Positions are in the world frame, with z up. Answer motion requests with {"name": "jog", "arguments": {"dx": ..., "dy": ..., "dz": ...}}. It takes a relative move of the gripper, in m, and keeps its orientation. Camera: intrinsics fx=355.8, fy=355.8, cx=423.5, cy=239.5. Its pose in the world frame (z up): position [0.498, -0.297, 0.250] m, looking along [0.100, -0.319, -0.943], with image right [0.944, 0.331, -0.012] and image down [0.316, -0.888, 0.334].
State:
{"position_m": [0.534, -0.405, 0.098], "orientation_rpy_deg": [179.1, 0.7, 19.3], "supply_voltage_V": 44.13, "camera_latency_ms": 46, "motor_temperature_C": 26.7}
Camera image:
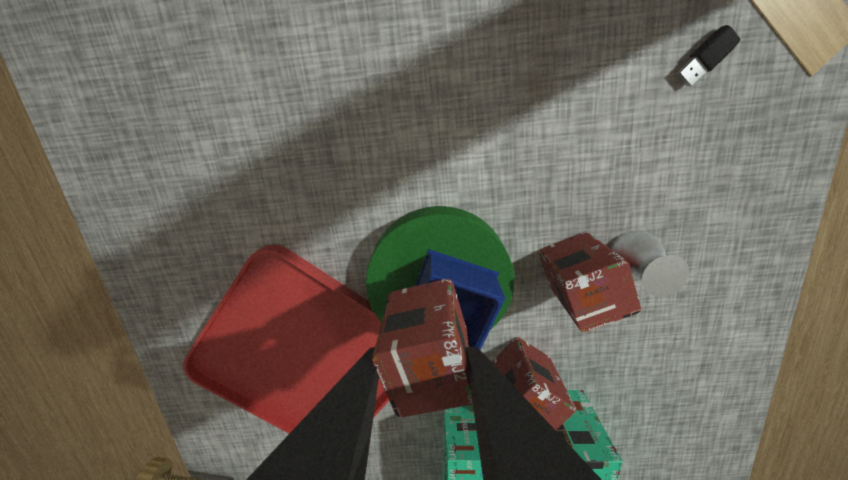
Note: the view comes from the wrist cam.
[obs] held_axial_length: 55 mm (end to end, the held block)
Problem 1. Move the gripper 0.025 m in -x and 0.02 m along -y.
{"name": "jog", "arguments": {"dx": -0.025, "dy": -0.020, "dz": 0.000}}
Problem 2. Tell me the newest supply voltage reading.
44.13 V
